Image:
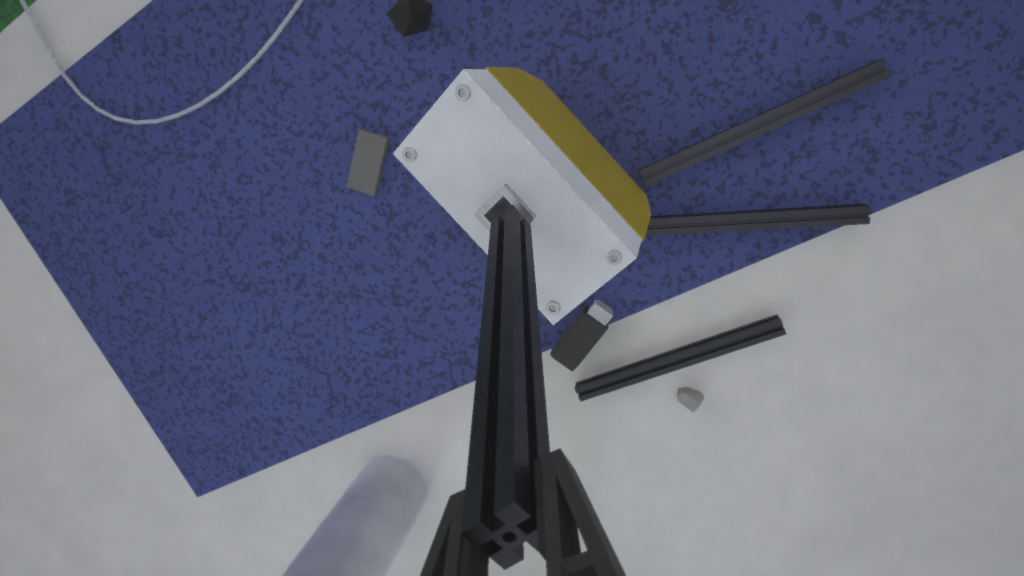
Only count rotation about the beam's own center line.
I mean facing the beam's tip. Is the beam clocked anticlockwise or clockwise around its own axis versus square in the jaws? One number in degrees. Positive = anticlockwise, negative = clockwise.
-10
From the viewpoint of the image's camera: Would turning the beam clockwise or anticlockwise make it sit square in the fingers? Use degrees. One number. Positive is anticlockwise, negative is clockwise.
-10
